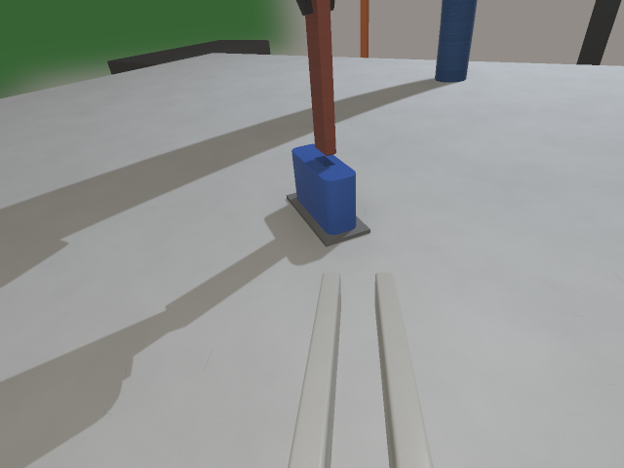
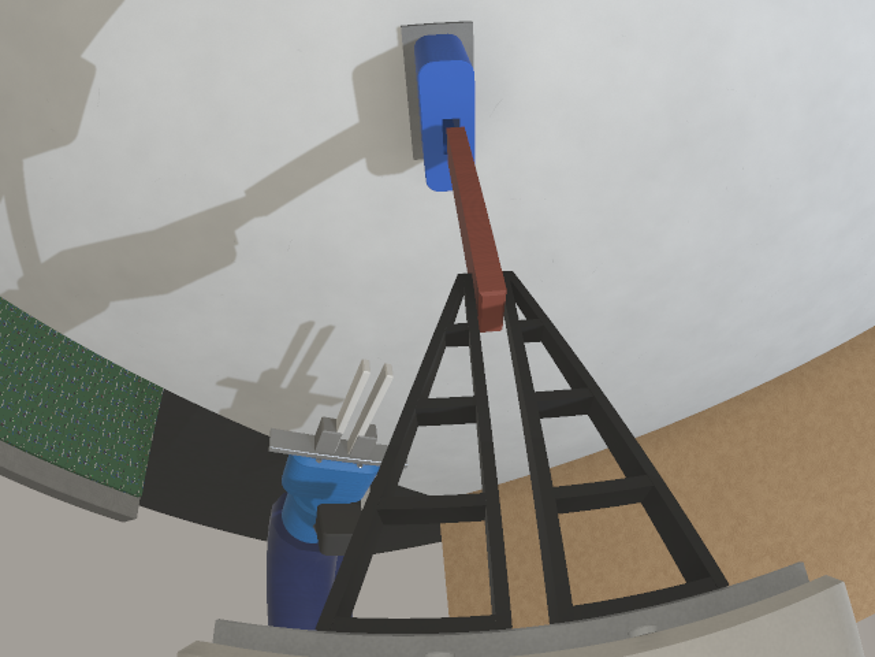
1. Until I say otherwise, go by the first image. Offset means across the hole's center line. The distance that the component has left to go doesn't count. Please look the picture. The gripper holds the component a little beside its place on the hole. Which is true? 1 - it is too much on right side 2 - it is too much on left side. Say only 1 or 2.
1
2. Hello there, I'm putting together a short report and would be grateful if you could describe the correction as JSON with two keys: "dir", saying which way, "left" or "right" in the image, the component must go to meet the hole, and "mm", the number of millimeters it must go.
{"dir": "left", "mm": 1}
